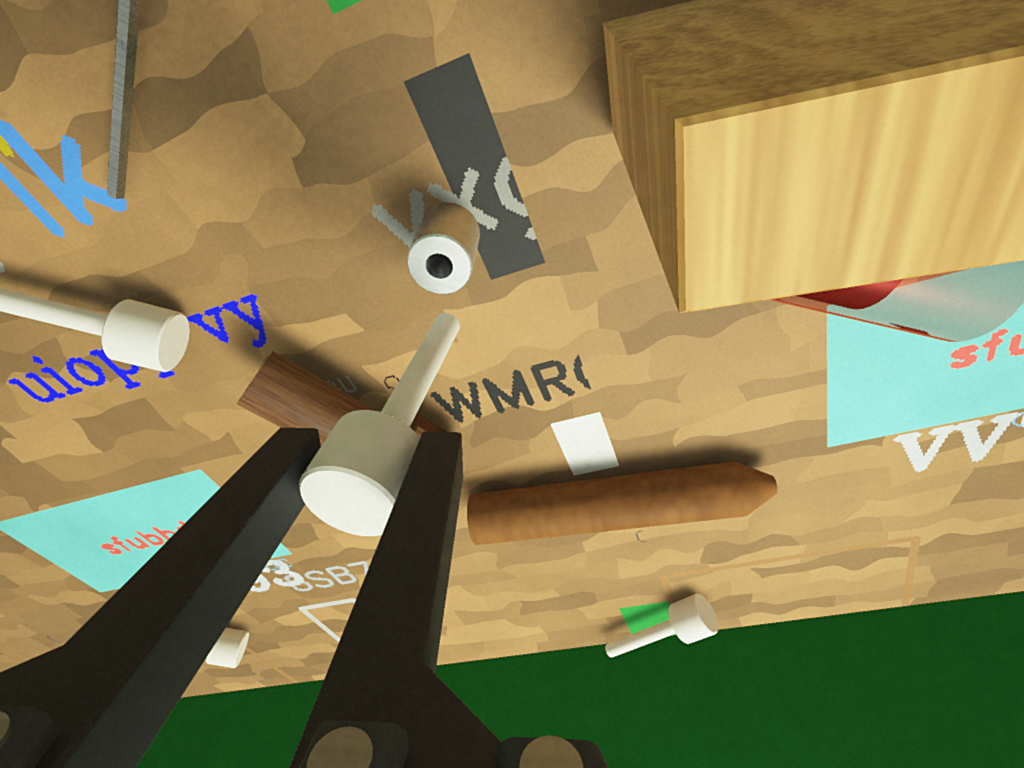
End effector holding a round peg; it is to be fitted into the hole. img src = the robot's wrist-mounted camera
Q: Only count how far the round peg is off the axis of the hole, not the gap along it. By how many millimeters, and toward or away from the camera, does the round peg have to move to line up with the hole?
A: 12.0 mm toward the camera.

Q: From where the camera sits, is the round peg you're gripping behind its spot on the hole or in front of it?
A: Behind

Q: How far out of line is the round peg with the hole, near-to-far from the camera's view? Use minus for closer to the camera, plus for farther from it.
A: +12.0 mm

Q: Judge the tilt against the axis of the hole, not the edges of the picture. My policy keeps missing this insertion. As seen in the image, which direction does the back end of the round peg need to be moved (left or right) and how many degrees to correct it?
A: Right, 9 degrees

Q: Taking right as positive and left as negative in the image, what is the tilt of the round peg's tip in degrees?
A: 9°

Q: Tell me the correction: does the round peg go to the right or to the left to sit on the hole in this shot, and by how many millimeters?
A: To the left, 5.2 millimeters
